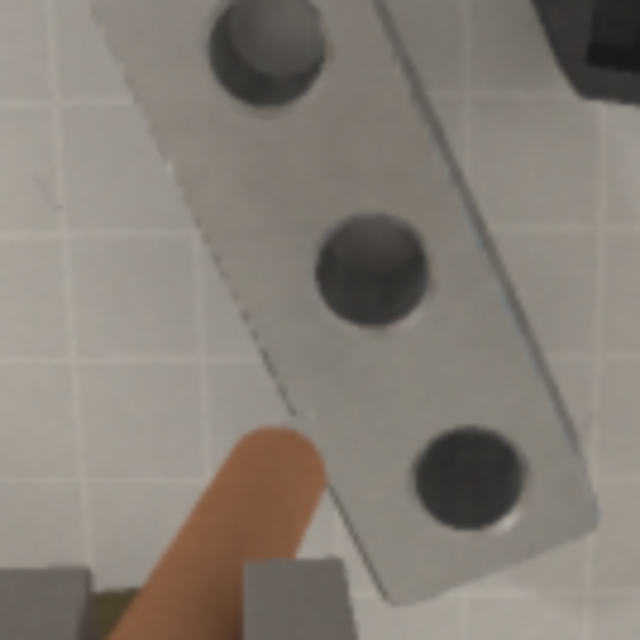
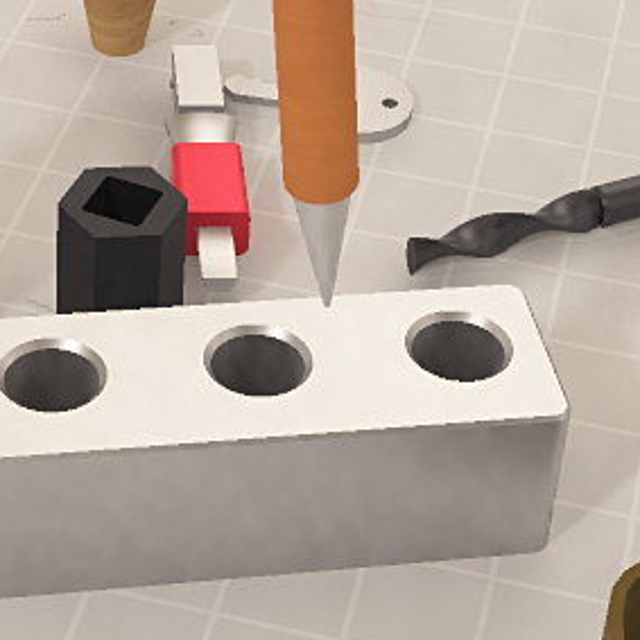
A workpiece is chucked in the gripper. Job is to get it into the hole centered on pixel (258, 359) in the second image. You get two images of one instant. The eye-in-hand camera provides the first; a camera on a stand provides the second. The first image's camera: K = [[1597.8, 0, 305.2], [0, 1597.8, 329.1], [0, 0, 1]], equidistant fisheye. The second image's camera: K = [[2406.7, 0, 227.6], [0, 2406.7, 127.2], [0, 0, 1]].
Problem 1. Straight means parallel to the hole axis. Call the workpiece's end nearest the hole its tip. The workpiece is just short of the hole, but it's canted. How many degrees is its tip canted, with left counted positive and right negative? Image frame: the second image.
-6°

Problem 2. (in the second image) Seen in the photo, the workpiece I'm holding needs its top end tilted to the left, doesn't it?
No

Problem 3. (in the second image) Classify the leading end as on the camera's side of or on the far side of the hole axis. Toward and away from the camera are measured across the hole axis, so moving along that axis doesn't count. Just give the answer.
Camera's side

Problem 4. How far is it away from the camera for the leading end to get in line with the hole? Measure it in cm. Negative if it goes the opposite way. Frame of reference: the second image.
+1.1

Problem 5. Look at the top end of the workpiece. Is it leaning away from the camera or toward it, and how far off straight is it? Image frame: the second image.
Toward the camera, 4 degrees

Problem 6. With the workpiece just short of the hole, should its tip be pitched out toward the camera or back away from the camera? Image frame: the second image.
Out toward the camera

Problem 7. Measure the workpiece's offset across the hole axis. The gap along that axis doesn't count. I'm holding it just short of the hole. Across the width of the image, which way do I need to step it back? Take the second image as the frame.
To the left.

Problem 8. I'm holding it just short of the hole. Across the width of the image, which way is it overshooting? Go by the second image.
To the right.

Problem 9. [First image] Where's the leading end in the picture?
(309, 412)

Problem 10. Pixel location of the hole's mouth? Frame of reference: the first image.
(372, 276)

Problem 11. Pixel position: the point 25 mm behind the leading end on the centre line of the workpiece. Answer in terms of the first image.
(281, 464)

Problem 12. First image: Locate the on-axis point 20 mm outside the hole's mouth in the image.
(370, 314)

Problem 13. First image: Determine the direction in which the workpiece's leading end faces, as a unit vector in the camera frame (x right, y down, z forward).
[0.15, -0.22, 0.96]

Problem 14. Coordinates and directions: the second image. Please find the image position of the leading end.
(327, 304)

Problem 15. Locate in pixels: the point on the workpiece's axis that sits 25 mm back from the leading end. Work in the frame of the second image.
(322, 199)

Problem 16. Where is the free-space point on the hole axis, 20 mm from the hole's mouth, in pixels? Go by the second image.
(264, 277)

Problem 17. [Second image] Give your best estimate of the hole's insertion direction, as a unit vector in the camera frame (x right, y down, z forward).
[-0.05, 0.81, 0.58]

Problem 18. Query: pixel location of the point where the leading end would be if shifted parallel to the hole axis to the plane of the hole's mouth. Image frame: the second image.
(317, 405)

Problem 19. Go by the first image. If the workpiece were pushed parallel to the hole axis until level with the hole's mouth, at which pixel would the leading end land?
(317, 358)

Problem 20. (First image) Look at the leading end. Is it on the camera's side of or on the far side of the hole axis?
Far side

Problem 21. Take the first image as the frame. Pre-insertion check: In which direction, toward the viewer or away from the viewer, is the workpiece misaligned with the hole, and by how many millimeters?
Away from the viewer, 14 mm
